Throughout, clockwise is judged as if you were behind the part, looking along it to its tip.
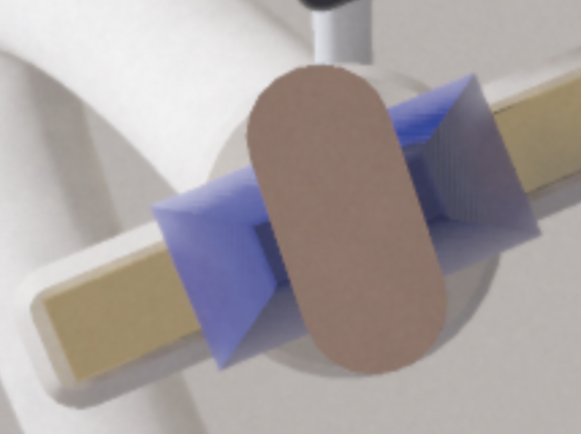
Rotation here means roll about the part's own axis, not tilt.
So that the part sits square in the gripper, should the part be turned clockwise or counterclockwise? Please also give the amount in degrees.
clockwise, 4°

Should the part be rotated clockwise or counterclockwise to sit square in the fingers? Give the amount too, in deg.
clockwise, 4°
